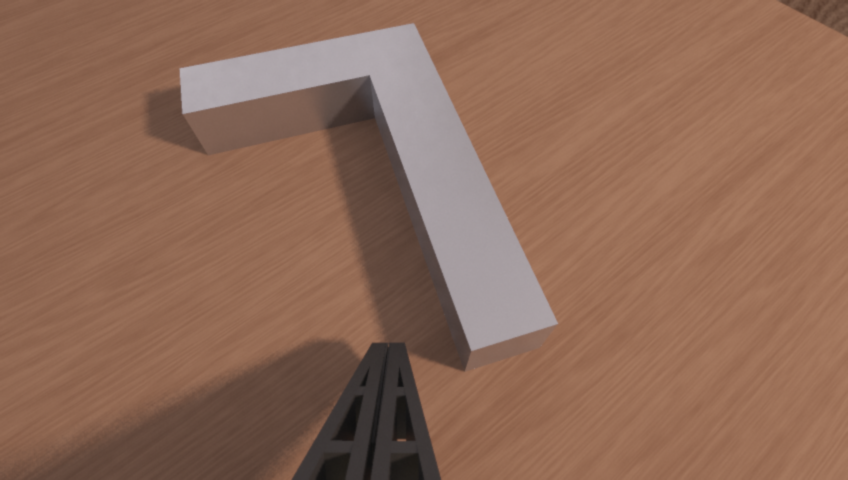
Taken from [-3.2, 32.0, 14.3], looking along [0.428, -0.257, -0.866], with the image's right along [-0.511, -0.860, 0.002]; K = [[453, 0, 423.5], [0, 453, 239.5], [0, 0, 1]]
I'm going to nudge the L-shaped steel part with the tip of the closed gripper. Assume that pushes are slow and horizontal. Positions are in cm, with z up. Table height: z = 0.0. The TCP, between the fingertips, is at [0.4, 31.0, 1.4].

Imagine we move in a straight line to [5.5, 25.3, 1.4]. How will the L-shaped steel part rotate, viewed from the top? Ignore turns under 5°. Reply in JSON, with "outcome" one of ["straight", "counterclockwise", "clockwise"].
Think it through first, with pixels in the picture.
The push goes from [388, 356] to [458, 160].
In the picture, it goes mostly up.
The center of mass is at [380, 143]. Projected to the push's height, it's at [379, 138].
The push's line passes right of the center of mass.
Pushing up, right of the center of mass, turns it counterclockwise.
Answer: {"outcome": "counterclockwise"}

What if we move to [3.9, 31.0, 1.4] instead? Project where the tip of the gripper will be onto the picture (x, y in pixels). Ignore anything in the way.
[336, 263]

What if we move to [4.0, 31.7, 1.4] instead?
[315, 272]

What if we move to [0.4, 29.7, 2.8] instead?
[429, 317]

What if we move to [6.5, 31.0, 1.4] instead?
[304, 205]

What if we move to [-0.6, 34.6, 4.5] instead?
[244, 447]

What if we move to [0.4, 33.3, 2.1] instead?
[310, 393]

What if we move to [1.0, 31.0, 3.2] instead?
[373, 318]
